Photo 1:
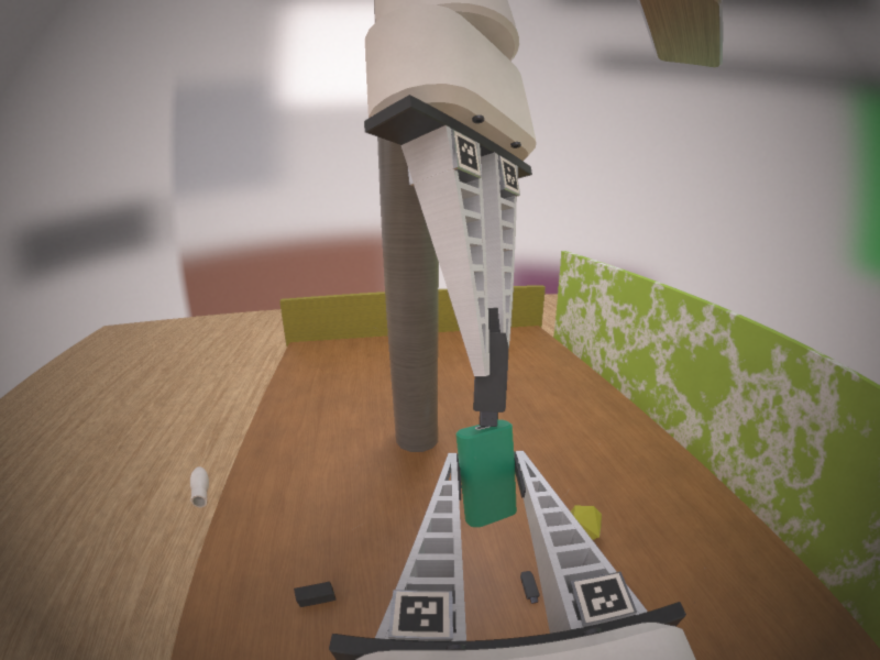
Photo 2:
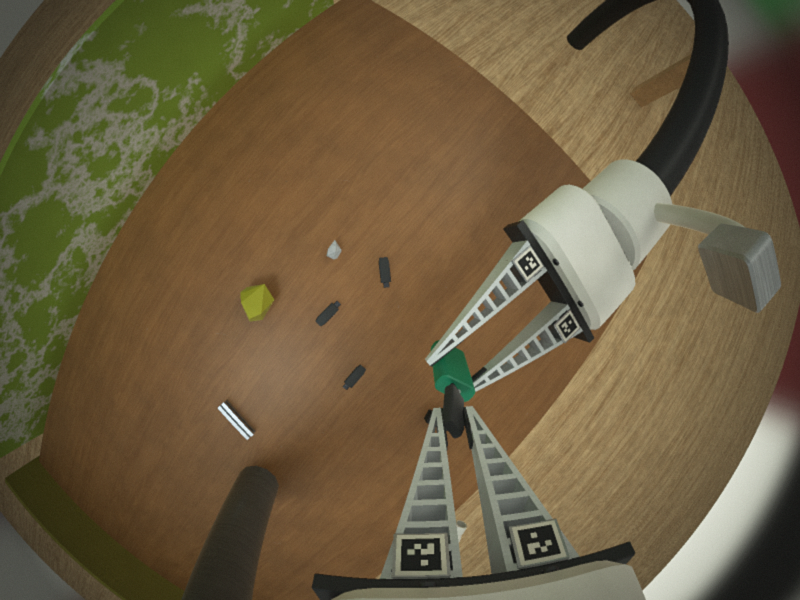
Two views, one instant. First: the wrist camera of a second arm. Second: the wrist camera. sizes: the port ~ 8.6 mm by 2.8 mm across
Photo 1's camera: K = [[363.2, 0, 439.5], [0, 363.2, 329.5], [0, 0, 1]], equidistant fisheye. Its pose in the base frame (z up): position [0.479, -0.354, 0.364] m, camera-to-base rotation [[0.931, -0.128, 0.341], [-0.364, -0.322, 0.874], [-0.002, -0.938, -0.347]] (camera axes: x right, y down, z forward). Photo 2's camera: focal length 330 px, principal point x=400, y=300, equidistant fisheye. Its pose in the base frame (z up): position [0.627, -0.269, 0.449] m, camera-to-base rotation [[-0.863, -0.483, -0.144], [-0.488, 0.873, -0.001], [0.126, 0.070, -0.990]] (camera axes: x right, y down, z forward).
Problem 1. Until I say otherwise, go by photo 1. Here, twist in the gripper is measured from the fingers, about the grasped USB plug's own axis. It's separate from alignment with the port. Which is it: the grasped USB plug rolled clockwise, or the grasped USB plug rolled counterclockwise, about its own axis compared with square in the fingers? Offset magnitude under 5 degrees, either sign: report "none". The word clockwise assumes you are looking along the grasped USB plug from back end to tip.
Counterclockwise

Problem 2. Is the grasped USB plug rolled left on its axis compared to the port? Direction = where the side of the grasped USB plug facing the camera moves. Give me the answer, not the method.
Yes

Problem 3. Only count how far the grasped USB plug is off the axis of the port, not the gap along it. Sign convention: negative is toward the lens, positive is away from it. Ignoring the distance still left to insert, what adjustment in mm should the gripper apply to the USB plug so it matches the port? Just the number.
1.6

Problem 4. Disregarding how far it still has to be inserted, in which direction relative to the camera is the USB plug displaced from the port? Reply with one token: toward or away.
toward

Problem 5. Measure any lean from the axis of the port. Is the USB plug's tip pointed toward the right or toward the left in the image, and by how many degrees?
Toward the left, 8°

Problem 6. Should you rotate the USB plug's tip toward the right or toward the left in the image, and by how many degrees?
Toward the right, 8°

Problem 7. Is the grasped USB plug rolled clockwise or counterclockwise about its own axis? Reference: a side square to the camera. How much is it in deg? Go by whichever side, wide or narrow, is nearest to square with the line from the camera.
Unclear from this view: somewhere between 14 degrees clockwise and 14 degrees counterclockwise. A closer look or another angle would help.

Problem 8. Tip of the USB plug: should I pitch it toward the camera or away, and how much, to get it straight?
Away, 4°
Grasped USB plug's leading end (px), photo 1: x=488, y=425
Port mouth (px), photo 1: x=485, y=426
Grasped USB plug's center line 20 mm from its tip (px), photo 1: x=490, y=381
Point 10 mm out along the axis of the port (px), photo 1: x=483, y=405
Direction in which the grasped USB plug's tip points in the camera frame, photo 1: [-0.04, 1.00, 0.01]
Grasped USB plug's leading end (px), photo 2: x=454, y=388
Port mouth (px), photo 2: x=453, y=390
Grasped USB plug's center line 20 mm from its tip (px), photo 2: x=454, y=406
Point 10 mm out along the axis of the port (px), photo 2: x=455, y=400
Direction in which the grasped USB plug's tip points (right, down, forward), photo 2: [0.16, -0.25, 0.95]
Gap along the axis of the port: 0.7 mm
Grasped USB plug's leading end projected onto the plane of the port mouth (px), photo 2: x=454, y=387
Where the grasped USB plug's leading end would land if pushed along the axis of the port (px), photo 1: x=488, y=427

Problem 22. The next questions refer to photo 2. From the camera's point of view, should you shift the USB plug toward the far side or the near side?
The far side

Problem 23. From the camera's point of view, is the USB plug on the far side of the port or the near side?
The near side

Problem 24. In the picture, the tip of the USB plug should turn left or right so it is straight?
left

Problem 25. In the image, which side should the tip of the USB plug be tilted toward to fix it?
Left
